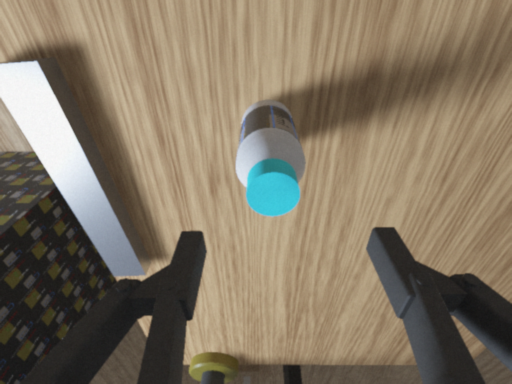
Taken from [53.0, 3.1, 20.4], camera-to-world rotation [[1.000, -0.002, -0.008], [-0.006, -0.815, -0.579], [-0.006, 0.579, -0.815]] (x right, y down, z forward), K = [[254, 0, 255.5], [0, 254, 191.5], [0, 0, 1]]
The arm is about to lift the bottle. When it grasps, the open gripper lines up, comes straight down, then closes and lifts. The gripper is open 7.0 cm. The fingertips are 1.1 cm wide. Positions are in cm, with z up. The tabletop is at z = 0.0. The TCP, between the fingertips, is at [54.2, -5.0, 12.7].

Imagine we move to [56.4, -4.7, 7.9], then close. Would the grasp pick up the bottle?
No

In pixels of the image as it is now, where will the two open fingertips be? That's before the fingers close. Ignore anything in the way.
[256, 176] and [377, 173]

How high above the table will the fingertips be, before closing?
7.9 cm
